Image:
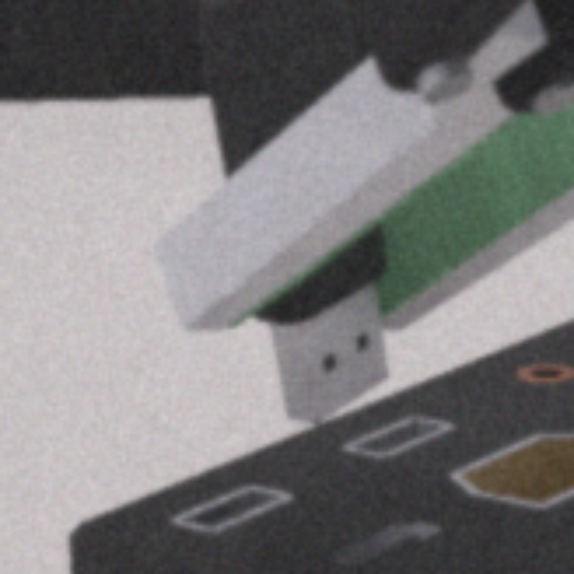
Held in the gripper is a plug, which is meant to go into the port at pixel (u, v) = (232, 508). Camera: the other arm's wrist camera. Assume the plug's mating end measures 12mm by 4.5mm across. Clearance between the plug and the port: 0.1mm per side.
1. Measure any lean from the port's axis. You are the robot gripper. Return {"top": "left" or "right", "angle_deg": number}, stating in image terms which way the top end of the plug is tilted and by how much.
{"top": "left", "angle_deg": 9}
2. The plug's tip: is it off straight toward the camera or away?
Away, by 6°.
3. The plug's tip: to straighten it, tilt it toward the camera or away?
Toward, by 6°.
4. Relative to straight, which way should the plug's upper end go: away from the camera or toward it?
Its upper end should go away from the camera.
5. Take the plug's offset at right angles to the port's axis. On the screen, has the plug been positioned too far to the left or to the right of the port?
It has been positioned too far to the right.
